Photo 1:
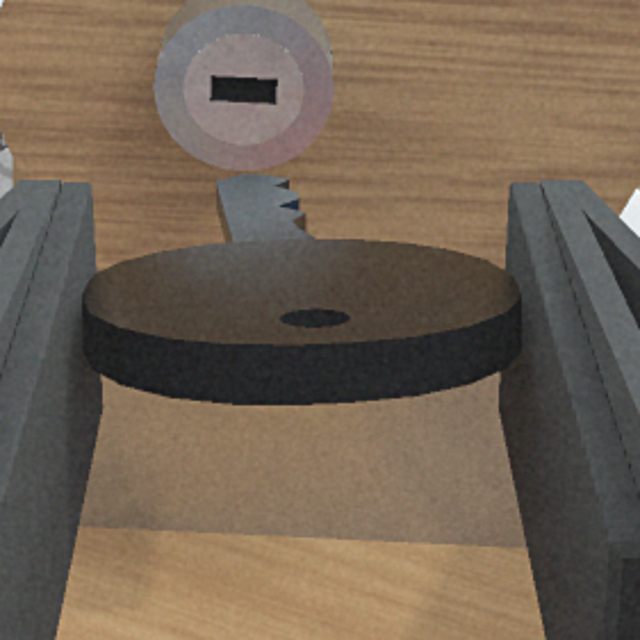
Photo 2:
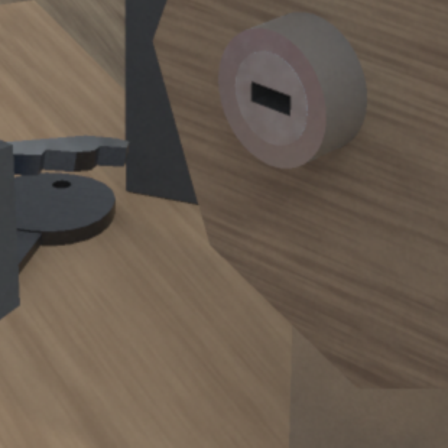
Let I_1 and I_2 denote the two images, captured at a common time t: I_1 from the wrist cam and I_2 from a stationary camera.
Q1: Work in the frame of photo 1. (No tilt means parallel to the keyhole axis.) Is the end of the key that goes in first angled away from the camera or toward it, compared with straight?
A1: away
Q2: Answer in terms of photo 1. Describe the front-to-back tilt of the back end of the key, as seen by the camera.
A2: Leaning toward the camera
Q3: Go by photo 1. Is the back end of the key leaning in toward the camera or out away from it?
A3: toward
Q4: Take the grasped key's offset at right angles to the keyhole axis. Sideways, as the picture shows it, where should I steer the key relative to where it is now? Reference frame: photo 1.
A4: Further left
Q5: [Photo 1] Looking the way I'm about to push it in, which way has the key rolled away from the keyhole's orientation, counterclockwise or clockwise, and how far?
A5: Counterclockwise, 3°.
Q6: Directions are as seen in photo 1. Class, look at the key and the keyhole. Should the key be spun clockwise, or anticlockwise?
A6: clockwise
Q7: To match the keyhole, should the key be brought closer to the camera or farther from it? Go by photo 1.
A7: Farther
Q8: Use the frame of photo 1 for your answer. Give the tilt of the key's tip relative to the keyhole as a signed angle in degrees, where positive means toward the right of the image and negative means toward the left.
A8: -5°
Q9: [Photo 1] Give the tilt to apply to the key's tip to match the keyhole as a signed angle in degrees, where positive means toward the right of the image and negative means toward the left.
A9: +5°
